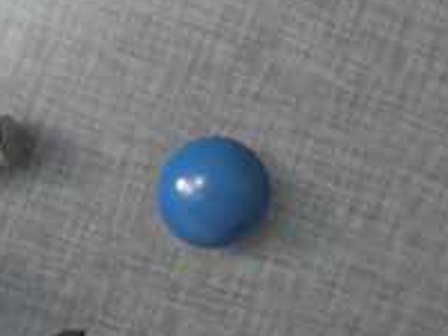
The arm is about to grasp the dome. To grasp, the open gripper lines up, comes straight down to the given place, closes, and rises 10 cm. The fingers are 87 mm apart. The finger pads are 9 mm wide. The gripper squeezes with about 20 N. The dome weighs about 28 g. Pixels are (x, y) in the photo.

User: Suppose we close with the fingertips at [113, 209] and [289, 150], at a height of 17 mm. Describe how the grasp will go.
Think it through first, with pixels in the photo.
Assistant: Way in: clear.
The fingers overlap it by 10 mm from their tips.
They meet a corner or a slope.
That's too steep for friction to hold.
Answer: It slips out of the fingers as they lift.
